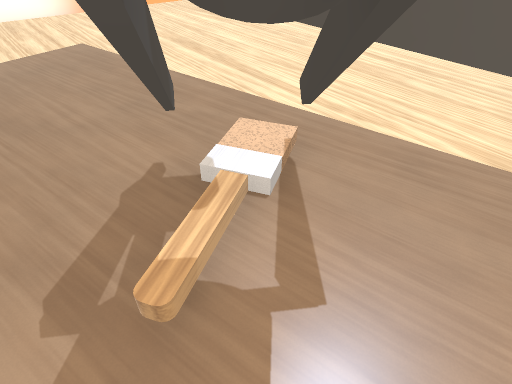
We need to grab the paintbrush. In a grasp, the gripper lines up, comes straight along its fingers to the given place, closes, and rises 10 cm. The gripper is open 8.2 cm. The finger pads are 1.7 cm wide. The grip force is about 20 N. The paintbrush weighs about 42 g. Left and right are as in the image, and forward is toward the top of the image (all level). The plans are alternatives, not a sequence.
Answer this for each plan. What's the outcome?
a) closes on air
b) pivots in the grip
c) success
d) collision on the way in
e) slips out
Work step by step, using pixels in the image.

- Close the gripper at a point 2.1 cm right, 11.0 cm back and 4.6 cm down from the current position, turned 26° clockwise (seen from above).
Open fingertips: (197, 257) and (363, 303)
Their height above the table: -0.1 cm
Way in: a finger hits the paintbrush at (169, 280).
Answer: d

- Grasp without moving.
Open fingertips: (174, 98) and (300, 92)
Their height above the table: 4.5 cm
Way in: clear.
Between the pads: nothing. They close 3.6 cm to the side of it.
Answer: a

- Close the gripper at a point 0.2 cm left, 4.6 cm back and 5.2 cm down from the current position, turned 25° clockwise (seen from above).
Open fingertips: (176, 190) and (297, 216)
Their height above the table: -0.7 cm
Way in: a finger hits the table at (291, 230).
Answer: d

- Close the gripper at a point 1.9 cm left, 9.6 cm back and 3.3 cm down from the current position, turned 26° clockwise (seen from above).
Open fingertips: (120, 220) and (274, 261)
Their height above the table: 1.2 cm
Way in: clear.
The fingers overlap it by 0.9 cm from their tips.
Width at the pads: 1.7 cm
Once gripped, the pads press on it head-on.
Weight: about 42 g
Center of mass: (236, 176)
The pads can hold that.
Answer: c

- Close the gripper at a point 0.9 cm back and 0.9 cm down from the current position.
Open fingertips: (174, 117) and (301, 111)
Their height above the table: 3.5 cm
Way in: clear.
Between the pads: nothing. They close 2.3 cm to the side of it.
Answer: a
